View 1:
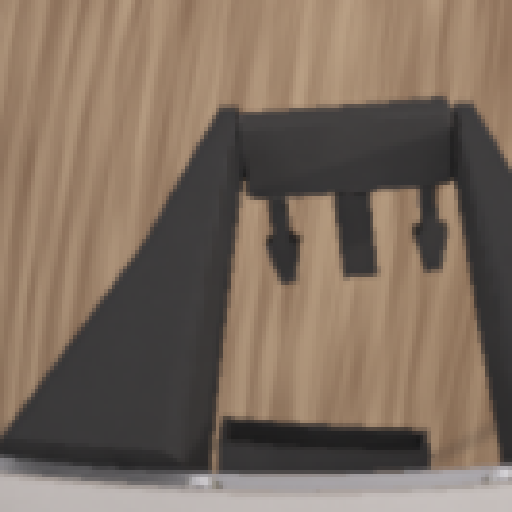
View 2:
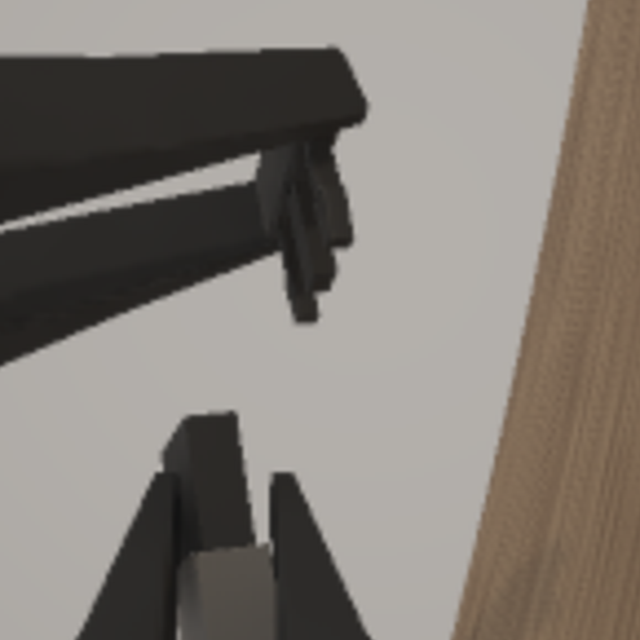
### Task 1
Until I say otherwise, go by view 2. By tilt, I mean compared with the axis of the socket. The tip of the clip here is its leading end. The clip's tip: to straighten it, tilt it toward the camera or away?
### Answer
Away, by 10°.

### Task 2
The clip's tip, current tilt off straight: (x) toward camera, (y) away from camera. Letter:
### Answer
x

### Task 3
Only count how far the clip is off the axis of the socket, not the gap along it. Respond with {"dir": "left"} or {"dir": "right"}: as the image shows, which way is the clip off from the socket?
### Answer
{"dir": "right"}

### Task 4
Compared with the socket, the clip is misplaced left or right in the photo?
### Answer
Right

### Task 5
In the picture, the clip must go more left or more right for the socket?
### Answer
More left

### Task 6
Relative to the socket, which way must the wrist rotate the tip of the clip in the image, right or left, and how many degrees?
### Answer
Left, 2 degrees

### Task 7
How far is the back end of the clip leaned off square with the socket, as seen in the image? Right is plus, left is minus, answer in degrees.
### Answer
-2°
